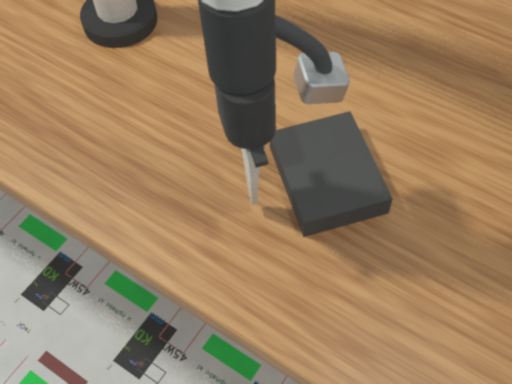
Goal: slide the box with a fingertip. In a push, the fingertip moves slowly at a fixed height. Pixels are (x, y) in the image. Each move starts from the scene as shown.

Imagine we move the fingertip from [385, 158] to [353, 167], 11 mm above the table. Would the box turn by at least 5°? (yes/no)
no

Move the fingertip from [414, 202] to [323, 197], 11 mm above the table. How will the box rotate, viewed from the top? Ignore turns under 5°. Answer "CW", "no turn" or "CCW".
CW

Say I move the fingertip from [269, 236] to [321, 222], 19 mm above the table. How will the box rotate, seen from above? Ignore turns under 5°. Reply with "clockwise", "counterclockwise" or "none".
counterclockwise

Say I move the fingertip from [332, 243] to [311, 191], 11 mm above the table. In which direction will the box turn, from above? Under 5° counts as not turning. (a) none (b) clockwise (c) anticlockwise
b

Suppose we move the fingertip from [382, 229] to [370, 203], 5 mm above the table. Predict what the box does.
It slides, and turns counterclockwise by about 10° (seen from above).

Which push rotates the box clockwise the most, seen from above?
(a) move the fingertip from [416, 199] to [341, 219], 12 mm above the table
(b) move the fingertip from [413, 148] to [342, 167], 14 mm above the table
(a)

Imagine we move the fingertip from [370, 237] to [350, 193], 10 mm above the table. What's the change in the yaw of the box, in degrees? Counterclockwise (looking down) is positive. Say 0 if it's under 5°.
6

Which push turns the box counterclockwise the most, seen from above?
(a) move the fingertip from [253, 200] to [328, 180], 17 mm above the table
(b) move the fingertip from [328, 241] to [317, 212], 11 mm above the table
(a)
